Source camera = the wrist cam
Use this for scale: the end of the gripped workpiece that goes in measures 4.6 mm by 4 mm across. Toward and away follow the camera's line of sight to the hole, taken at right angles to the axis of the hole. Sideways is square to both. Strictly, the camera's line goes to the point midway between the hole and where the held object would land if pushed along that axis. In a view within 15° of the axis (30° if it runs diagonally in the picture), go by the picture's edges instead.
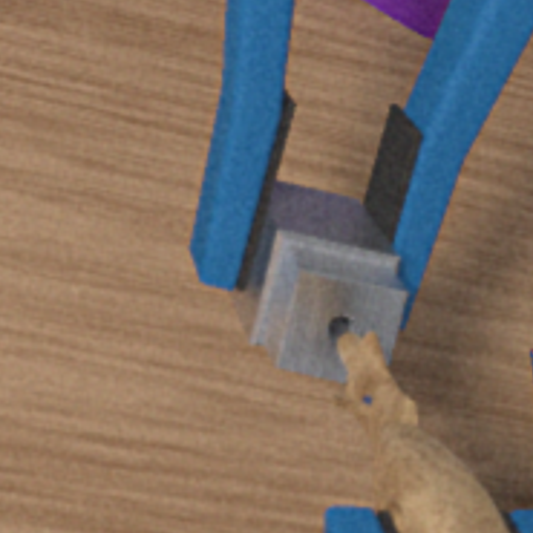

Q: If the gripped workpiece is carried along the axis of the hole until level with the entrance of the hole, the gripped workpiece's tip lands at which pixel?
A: (349, 344)

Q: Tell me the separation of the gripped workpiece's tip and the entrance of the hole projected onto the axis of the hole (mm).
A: 0.2

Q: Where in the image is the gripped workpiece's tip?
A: (349, 345)

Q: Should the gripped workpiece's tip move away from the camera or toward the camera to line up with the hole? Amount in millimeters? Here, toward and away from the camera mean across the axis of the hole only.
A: 2.2 mm toward

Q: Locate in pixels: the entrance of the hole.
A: (342, 331)

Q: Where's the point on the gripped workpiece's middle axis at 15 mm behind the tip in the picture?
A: (390, 428)

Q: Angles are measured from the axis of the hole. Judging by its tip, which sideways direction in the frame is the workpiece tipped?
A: Right

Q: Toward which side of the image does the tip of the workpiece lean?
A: Right

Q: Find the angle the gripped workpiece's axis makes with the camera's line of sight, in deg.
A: 40

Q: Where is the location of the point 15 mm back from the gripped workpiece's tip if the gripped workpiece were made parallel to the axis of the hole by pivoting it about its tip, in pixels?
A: (394, 426)

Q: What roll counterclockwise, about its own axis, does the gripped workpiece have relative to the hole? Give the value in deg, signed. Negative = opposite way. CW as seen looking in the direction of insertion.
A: 0
